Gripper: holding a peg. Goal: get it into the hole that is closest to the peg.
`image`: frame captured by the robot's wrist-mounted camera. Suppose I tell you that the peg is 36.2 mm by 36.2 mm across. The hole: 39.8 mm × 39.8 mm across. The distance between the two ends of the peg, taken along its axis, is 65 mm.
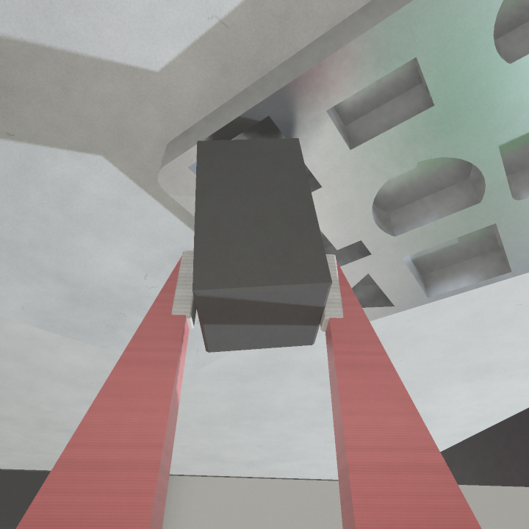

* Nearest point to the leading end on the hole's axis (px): (256, 186)
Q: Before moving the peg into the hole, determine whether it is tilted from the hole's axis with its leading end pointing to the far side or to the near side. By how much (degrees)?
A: Near side, 1°
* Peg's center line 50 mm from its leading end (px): (258, 281)
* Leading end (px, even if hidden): (248, 177)
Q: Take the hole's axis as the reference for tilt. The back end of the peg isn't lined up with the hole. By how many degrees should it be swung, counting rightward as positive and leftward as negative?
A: -6°
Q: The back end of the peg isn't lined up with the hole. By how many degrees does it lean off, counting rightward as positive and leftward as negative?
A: +6°
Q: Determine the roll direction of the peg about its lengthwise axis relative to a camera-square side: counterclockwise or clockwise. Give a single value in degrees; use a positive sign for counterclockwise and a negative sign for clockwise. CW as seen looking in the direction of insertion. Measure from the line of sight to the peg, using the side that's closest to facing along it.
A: -4
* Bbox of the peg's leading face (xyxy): [200, 138, 295, 209]
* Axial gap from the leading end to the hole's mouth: 0.6 cm
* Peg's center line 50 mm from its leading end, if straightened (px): (242, 278)
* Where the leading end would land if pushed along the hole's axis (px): (249, 168)
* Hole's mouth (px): (256, 177)
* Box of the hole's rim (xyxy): [187, 115, 322, 224]
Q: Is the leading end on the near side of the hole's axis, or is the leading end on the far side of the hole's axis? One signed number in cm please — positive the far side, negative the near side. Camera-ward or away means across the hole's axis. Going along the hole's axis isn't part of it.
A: -0.5
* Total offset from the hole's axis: 0.6 cm
